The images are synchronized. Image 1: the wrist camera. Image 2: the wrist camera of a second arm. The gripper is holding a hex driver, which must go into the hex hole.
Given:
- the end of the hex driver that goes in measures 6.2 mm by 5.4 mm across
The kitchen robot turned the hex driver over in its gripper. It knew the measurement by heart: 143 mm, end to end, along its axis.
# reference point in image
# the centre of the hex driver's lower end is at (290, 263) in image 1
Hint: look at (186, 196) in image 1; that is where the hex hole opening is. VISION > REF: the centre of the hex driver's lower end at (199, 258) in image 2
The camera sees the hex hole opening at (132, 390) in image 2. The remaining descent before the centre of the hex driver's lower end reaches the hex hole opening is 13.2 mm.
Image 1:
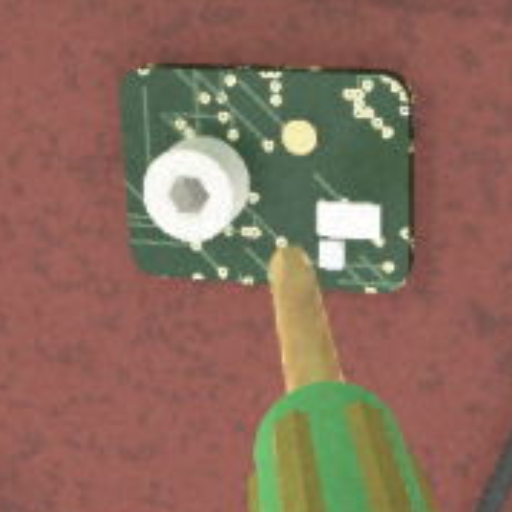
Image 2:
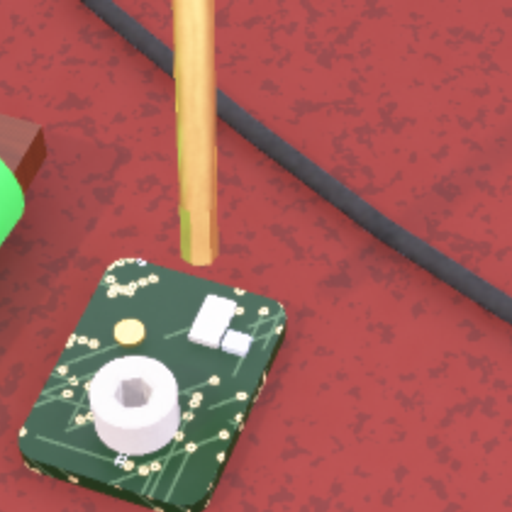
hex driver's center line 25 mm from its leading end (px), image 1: (300, 311)
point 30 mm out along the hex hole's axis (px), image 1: (111, 261)
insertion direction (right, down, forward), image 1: [0.33, -0.37, 0.87]
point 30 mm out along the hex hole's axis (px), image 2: (115, 273)
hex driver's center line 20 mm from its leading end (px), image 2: (196, 144)
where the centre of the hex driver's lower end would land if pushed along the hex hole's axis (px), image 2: (203, 309)
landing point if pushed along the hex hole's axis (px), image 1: (314, 234)

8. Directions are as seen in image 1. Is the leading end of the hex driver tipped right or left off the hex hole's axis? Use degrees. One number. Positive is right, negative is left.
-19

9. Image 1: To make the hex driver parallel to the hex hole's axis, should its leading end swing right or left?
right

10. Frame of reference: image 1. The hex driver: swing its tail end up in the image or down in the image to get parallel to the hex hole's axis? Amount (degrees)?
7° down

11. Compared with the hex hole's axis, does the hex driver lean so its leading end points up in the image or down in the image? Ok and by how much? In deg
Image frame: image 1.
7° down

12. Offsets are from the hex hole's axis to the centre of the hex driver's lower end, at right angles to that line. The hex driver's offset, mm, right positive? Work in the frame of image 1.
20.6 mm

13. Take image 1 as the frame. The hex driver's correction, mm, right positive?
-20.6 mm

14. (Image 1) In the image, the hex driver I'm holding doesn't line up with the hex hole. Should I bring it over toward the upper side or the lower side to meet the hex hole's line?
upper

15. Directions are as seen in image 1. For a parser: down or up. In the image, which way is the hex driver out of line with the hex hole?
down

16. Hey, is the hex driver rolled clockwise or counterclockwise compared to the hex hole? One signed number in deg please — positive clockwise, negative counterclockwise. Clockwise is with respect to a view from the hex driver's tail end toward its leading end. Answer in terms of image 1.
2
